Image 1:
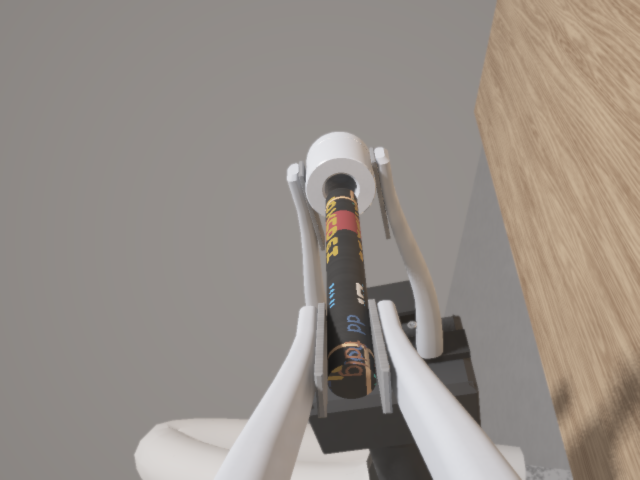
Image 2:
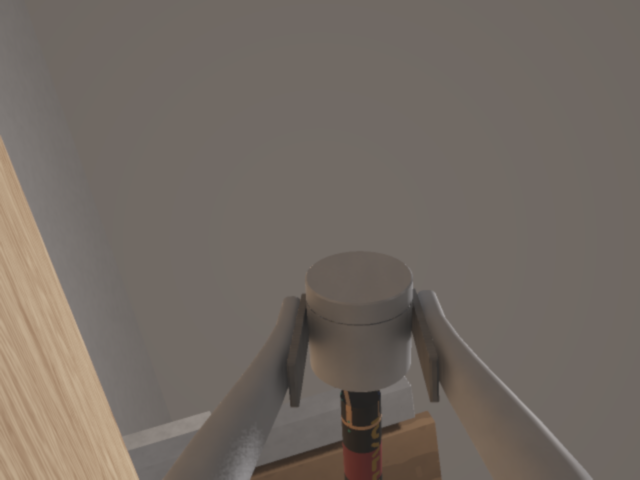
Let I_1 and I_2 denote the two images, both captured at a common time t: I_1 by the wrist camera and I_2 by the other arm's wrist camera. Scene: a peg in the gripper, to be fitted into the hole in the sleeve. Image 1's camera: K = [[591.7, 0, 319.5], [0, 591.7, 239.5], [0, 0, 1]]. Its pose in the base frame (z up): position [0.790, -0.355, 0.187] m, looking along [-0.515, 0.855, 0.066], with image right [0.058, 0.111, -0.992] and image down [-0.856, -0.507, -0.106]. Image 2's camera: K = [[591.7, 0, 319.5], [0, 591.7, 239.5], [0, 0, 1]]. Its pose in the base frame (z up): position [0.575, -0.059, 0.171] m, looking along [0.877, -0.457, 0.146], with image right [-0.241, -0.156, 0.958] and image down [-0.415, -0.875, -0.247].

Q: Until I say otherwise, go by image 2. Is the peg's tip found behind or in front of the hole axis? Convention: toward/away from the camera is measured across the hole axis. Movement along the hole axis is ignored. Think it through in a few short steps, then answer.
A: Image 2: tip at (360, 394), hole at (360, 359)
Image 1: tip at (341, 202), hole at (340, 189)
Let g be the gap along the axis, d the offset away from image 2's camera, and s the offset to the right in image 2
s ≈ -0.1 mm
In image 2 it looks 9.4 mm out along the axis: 0.79 g - 0.61 d = 9.4
In image 1 it looks 4.3 mm out along the axis: 0.44 g - 0.89 d + 0.13 s = 4.3
Solving: g = 13.2 mm, d = 1.7 mm
Answer: behind
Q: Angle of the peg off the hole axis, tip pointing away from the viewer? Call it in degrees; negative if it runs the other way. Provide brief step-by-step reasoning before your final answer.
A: Tip at (360, 394)
20 mm back along its center line: (362, 450)
If it were straight, that would be at (361, 449)
The difference has a component of 1.0 px toward the viewer
At about 2.64 px/mm, that's 1.0 / 2.64 = 0.4 mm
Its tail end leans asin(0.4 / 20) = 1° that way, so its tip points away from the viewer
Answer: 1
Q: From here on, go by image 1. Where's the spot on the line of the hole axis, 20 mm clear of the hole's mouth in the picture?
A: (342, 215)
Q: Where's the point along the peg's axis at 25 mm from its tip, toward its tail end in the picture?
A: (343, 240)
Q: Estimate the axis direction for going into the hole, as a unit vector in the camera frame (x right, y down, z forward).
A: [0.00, -0.52, 0.86]
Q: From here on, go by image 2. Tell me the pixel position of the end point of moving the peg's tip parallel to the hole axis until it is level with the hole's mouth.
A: (359, 355)
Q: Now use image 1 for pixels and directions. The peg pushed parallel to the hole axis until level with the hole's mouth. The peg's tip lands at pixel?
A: (340, 185)
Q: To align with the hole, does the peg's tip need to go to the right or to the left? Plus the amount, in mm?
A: 0.1 mm right
